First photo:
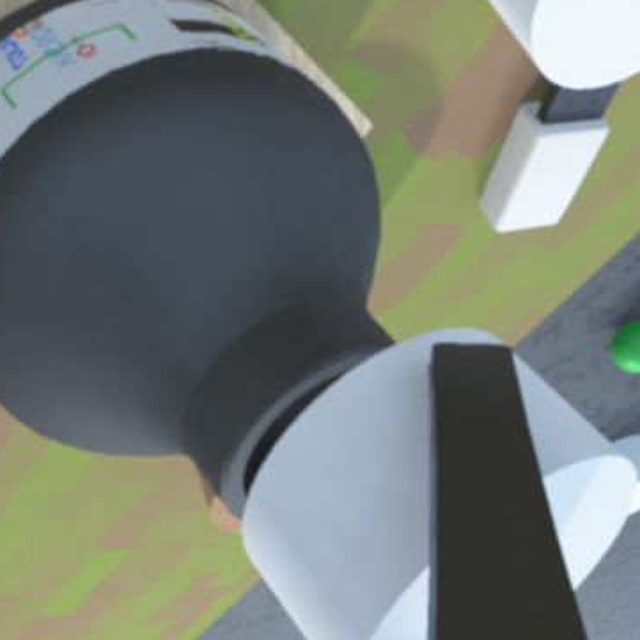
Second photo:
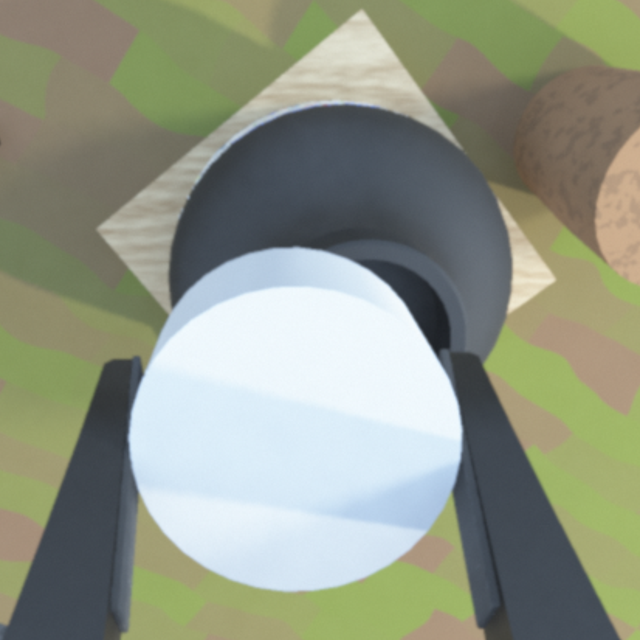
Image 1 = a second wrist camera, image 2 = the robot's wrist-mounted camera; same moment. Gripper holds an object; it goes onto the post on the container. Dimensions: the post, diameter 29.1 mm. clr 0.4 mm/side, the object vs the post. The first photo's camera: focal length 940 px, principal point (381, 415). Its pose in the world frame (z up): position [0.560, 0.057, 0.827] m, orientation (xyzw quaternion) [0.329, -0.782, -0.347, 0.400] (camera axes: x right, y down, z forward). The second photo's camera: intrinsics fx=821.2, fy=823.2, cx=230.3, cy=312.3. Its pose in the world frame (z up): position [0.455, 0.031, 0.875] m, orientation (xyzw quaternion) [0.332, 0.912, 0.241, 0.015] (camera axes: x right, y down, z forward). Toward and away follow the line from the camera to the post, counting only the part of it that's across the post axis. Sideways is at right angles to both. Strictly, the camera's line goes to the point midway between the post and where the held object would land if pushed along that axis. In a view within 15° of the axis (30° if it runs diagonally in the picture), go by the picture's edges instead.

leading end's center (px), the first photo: (384, 458)
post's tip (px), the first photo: (328, 442)
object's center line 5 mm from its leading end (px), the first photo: (412, 490)
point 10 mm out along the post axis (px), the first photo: (374, 499)
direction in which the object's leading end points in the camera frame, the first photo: [-0.58, -0.64, 0.51]
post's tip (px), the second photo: (366, 342)
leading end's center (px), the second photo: (288, 381)
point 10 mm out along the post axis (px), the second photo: (377, 366)
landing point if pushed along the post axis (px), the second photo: (284, 350)
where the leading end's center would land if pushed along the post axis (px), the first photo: (320, 384)
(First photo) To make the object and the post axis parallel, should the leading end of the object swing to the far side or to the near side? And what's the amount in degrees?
near side, 1 deg
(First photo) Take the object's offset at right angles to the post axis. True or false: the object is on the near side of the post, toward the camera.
True
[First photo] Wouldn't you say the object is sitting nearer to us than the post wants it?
Yes
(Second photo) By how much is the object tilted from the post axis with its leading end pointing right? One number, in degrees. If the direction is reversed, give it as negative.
+1
